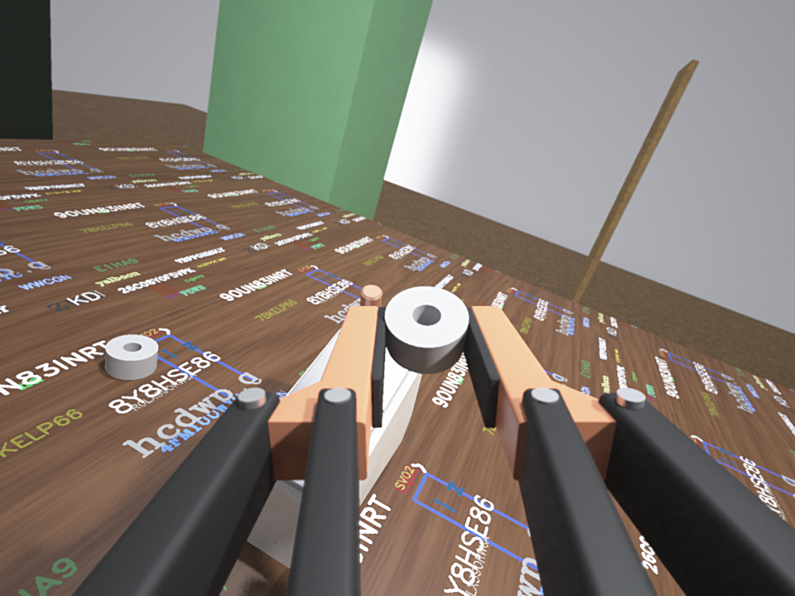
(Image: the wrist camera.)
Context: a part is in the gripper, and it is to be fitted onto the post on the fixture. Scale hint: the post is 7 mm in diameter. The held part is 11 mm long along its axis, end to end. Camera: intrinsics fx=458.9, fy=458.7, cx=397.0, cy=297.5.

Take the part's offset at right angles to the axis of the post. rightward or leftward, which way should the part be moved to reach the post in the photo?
leftward
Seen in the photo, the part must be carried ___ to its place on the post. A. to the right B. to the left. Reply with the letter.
B
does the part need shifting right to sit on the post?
no
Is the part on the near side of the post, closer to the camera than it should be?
Yes
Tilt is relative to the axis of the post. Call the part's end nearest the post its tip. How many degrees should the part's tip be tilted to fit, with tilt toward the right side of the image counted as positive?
-6.4°
